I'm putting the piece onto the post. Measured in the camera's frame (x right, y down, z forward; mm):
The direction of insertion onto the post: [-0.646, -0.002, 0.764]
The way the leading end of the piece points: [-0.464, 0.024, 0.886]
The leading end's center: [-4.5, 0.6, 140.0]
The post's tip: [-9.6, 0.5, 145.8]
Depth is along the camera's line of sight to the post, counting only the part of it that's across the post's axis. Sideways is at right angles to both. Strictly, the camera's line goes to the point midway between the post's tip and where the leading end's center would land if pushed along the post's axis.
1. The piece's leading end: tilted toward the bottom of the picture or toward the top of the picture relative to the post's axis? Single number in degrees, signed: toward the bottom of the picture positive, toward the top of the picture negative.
1
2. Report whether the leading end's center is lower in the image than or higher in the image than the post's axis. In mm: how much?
0.0 mm
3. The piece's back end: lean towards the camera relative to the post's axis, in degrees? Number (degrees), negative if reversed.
13
